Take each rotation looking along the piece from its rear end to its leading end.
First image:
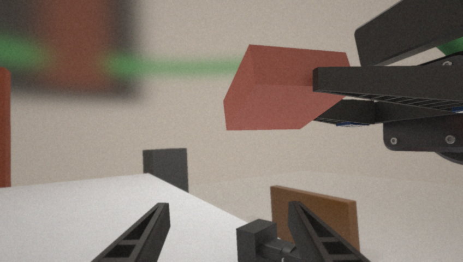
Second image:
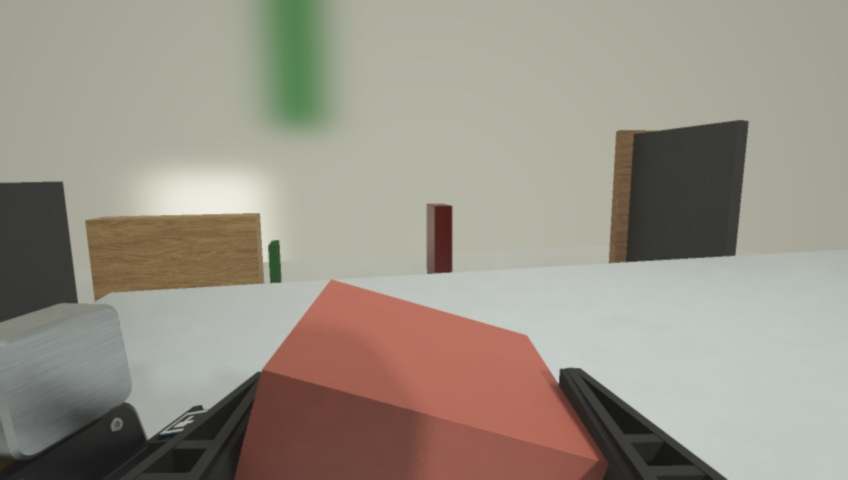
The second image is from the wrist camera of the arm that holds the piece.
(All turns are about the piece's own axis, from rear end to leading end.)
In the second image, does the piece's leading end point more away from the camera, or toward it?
Away

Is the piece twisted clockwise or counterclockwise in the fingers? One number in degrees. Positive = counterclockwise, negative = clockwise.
-17.1
